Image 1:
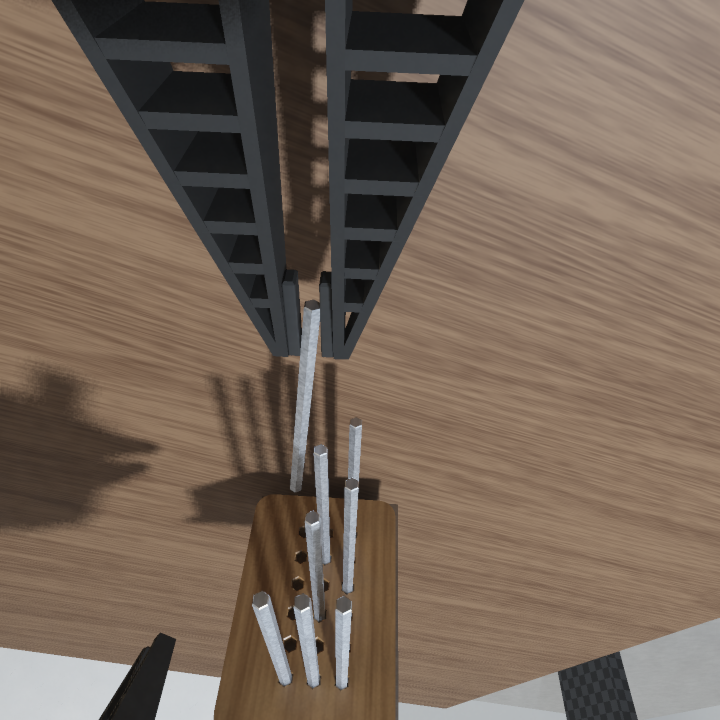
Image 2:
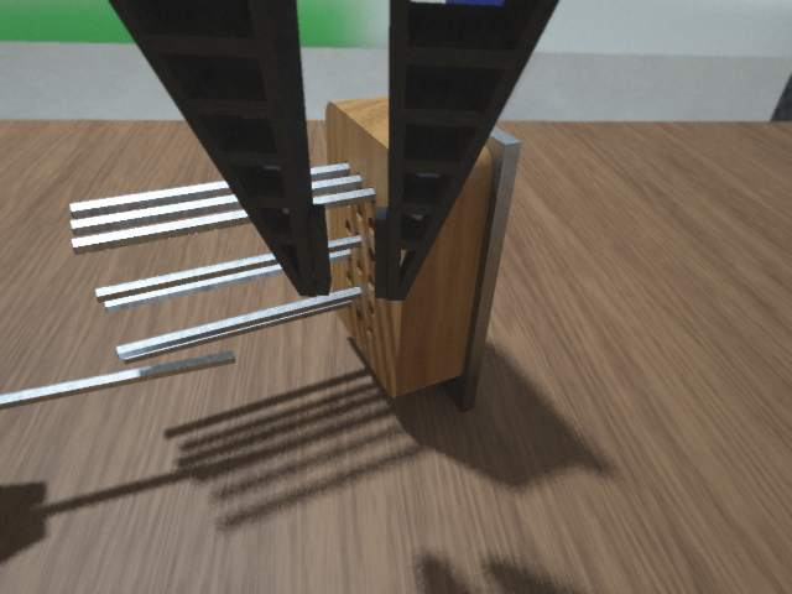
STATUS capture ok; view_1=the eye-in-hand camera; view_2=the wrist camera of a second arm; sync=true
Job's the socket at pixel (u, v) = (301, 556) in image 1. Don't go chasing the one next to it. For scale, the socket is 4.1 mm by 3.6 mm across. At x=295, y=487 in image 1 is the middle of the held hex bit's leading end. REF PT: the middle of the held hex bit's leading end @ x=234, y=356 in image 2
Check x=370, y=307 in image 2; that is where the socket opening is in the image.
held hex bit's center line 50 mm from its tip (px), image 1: x=306, y=368
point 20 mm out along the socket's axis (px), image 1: x=297, y=529
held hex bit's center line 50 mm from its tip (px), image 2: x=6, y=401
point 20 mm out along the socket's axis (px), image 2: x=300, y=326
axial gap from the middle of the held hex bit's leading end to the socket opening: 38 mm
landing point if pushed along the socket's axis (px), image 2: x=370, y=319
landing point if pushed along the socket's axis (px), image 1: x=302, y=544
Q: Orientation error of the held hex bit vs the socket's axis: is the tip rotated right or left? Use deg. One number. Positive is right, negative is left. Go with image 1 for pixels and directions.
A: -5.8
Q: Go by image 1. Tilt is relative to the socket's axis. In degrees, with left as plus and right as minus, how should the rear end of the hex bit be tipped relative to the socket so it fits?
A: +5.8°
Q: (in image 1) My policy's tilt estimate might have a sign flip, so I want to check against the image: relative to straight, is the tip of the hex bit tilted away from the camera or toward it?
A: The tip is tilted away from the camera.
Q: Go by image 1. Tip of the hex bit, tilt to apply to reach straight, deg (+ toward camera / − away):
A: 2.0°
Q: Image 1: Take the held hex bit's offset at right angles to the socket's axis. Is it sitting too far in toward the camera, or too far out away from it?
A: Too far out away from it
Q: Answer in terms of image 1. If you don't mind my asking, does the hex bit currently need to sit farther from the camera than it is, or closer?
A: closer
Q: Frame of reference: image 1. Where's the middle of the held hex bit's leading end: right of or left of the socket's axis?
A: right
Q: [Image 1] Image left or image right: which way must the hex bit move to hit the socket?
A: Image left
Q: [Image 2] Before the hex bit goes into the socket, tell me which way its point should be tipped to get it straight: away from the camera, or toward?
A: Away
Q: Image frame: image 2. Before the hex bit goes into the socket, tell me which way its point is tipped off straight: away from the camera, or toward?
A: Toward
